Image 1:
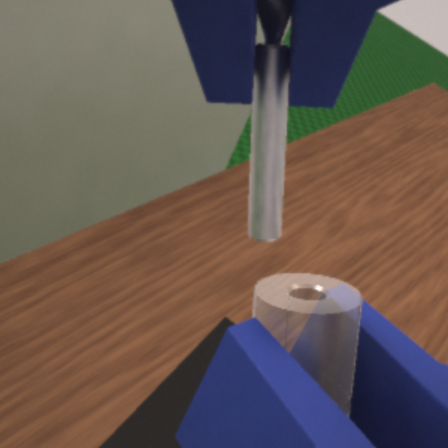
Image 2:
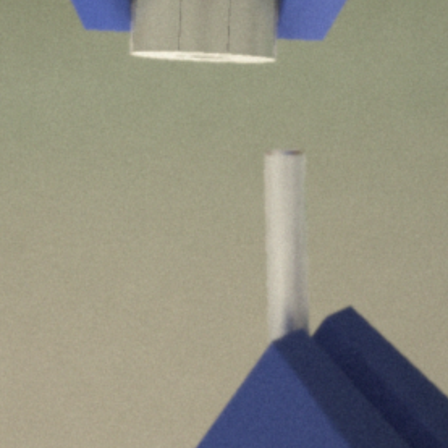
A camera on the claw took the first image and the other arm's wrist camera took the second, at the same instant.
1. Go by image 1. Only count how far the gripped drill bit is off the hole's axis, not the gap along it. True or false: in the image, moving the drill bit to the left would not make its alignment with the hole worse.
False
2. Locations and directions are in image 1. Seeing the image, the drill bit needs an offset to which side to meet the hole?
The right
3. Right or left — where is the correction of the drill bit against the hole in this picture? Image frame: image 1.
Right
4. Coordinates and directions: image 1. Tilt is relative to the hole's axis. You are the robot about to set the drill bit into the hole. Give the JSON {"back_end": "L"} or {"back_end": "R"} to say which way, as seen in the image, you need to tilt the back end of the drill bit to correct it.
{"back_end": "R"}
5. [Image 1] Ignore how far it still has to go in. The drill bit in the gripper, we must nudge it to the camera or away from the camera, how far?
Away from the camera, 6.5 mm.
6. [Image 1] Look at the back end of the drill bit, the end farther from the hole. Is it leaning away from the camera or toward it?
Toward it
